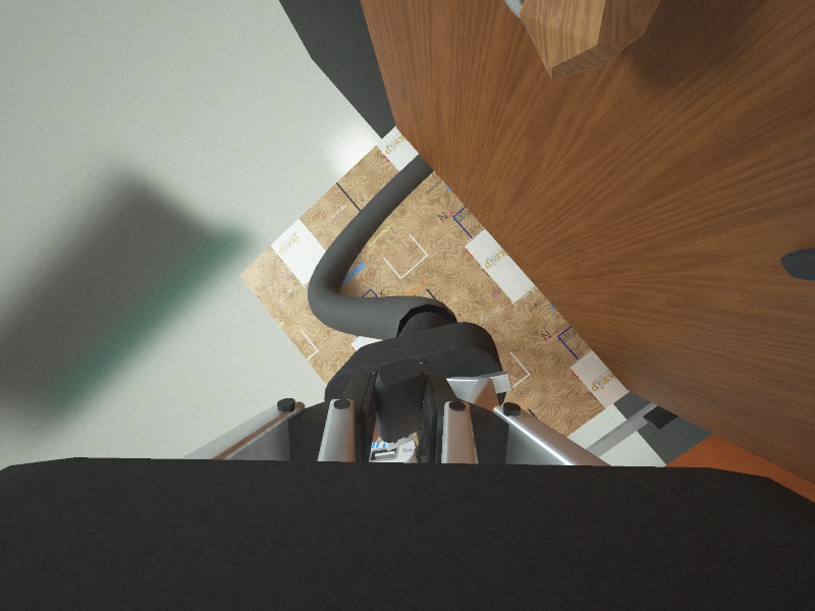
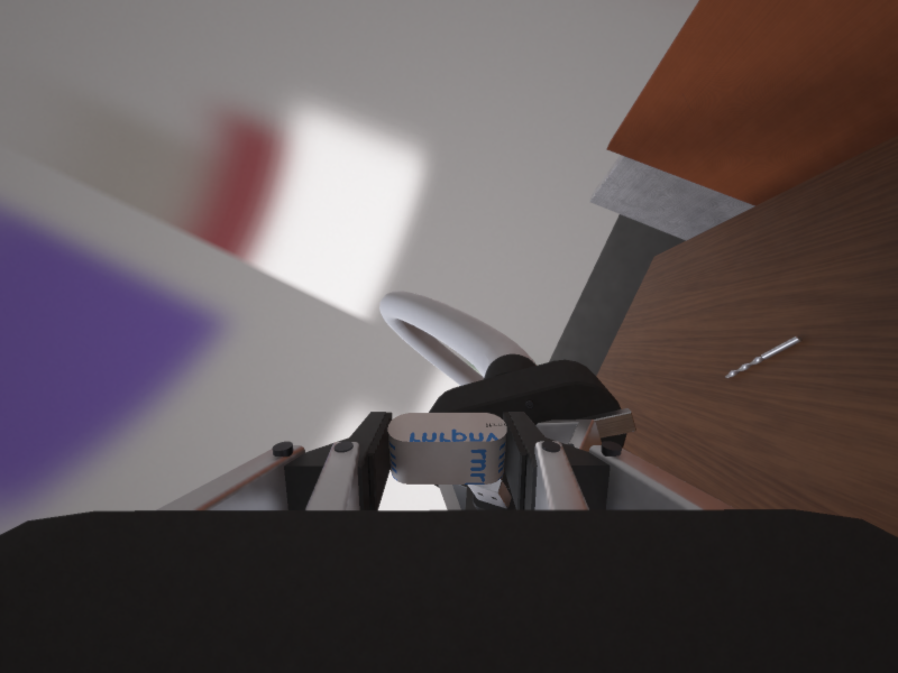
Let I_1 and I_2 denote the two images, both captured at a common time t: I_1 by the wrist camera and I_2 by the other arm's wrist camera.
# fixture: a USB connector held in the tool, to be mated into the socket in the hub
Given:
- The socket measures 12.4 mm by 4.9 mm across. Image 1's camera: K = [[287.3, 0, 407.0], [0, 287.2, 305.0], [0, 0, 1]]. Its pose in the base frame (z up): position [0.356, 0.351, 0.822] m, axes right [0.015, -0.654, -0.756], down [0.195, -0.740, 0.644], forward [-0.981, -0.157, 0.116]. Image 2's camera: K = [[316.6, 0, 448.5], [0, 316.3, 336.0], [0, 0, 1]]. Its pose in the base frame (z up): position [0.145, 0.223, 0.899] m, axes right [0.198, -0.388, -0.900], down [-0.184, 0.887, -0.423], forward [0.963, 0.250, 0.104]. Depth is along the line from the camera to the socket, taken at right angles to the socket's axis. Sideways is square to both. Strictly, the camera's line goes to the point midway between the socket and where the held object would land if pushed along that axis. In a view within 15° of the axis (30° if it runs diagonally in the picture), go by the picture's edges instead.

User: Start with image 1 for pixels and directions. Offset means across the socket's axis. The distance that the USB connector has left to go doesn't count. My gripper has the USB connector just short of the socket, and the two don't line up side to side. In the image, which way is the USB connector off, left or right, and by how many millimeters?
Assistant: Right, 8.5 mm

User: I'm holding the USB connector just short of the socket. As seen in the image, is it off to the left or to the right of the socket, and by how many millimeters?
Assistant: To the right, 8.5 mm

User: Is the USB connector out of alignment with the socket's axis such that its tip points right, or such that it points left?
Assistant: left

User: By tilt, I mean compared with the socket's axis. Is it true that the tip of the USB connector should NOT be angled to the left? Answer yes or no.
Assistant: yes

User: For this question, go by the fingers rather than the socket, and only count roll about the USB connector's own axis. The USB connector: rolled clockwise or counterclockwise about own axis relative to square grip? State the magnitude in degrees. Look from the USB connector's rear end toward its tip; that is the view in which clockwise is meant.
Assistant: counterclockwise, 25°

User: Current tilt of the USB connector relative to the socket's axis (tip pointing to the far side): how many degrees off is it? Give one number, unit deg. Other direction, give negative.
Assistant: 25

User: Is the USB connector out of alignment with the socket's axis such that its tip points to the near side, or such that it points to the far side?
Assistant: far side

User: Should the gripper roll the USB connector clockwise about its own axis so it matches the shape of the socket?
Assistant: yes

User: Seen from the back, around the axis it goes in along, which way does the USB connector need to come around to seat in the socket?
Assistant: Clockwise

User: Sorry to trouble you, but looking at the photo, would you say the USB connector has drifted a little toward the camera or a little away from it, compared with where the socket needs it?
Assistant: toward

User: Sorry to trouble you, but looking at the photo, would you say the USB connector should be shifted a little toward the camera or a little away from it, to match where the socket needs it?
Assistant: away
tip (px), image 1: (398, 441)
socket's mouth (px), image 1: (383, 454)
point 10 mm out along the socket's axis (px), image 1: (375, 438)
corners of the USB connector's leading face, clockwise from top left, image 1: (384, 441), (409, 431), (413, 440), (388, 451)
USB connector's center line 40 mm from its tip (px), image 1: (400, 386)
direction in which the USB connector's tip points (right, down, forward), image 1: [-0.03, 0.78, 0.63]
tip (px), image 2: (484, 481)
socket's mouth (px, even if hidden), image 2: (455, 466)
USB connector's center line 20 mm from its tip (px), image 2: (500, 508)
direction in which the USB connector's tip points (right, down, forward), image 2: [-0.38, -0.75, -0.55]
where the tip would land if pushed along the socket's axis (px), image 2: (484, 467)
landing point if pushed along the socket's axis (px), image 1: (403, 451)
